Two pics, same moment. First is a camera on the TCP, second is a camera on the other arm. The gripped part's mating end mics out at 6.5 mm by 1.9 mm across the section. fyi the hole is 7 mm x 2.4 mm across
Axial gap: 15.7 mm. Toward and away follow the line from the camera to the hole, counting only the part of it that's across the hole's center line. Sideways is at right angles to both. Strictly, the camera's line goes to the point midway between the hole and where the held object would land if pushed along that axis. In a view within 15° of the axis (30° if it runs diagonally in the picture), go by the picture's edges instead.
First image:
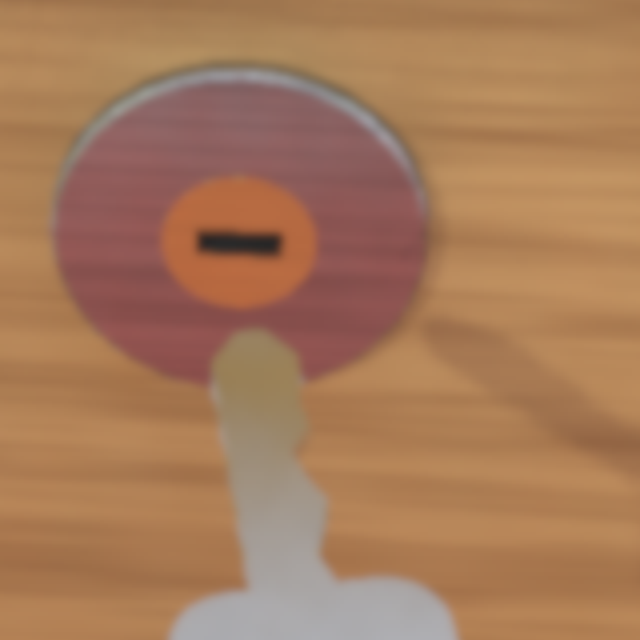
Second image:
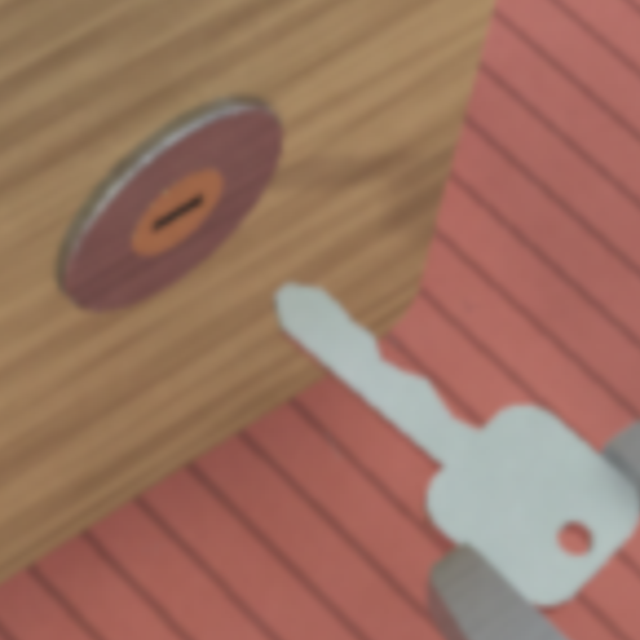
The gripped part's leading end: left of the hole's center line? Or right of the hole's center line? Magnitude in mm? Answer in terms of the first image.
1.4 mm right

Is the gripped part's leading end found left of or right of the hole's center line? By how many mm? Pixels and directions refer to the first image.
1.4 mm right

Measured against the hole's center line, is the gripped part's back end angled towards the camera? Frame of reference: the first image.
no

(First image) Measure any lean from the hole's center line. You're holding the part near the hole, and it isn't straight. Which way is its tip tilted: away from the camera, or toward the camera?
toward

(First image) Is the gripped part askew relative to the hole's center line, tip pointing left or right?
left

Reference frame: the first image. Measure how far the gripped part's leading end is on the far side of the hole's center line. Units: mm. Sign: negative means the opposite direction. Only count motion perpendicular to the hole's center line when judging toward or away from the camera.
-2.1

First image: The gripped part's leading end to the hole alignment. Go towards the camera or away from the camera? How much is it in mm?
2.1 mm away
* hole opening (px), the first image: (239, 243)
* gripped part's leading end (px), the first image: (249, 339)
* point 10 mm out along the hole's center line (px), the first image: (233, 316)
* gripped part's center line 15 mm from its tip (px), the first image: (278, 483)
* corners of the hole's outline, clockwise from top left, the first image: (195, 228), (283, 232), (282, 258), (195, 253)
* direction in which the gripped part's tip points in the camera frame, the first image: [-0.12, -0.73, 0.67]
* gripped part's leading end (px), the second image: (280, 293)
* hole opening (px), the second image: (177, 212)
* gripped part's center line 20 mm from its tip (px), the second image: (421, 414)
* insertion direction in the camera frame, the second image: [-0.61, -0.66, 0.43]
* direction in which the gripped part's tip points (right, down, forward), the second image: [-0.73, -0.63, 0.28]
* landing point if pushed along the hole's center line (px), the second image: (189, 195)
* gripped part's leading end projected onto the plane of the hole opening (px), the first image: (257, 223)

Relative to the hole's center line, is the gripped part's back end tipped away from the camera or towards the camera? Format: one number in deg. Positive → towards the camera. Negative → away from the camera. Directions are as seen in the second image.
-9.5

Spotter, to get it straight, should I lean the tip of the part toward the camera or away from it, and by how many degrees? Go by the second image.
Away from the camera, 9.5°
